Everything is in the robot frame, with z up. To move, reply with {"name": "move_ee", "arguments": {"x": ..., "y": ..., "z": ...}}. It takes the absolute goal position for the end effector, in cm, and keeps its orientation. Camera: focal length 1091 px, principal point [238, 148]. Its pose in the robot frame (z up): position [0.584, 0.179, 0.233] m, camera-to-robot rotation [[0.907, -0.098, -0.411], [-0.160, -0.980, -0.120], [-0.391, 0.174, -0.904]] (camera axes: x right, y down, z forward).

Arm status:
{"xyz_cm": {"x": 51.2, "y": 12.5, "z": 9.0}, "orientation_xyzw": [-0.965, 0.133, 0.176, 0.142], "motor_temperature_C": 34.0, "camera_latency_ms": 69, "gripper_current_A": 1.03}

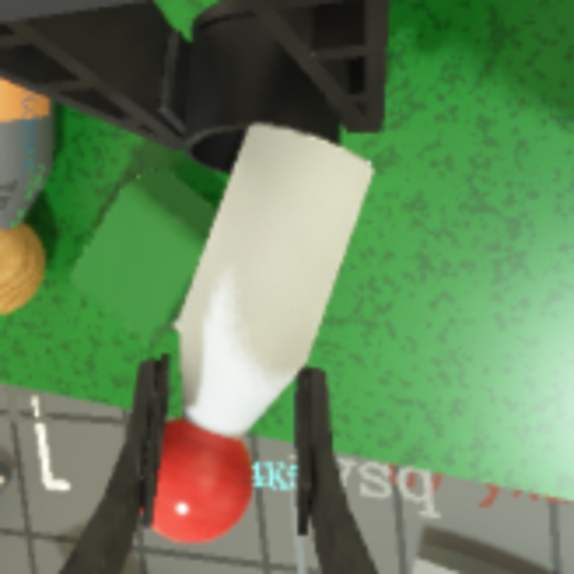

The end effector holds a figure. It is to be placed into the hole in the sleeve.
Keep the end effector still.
{"name": "move_ee", "arguments": {"x": 51.2, "y": 12.5, "z": 9.0}}
